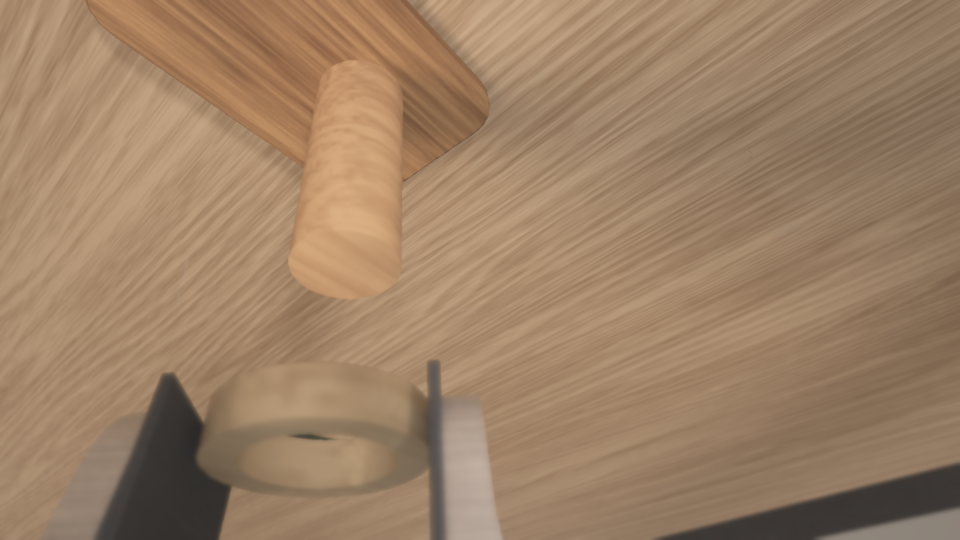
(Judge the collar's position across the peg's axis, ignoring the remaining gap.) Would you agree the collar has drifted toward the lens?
Yes

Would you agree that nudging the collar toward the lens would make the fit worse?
Yes

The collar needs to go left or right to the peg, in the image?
Right

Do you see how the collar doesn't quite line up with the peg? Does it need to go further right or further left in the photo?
It needs to go further right.
